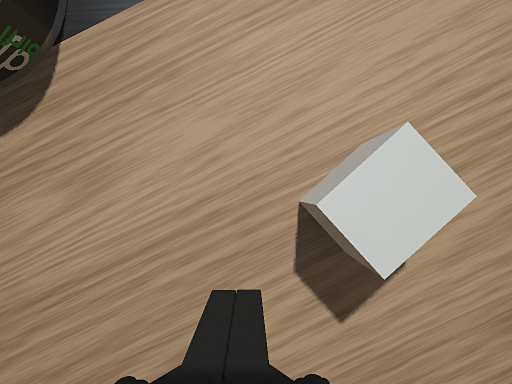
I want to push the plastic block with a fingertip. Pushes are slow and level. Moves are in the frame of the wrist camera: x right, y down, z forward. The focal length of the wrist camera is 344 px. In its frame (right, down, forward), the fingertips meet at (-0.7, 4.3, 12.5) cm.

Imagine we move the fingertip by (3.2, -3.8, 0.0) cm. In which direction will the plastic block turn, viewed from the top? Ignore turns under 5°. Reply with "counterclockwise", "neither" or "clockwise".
clockwise
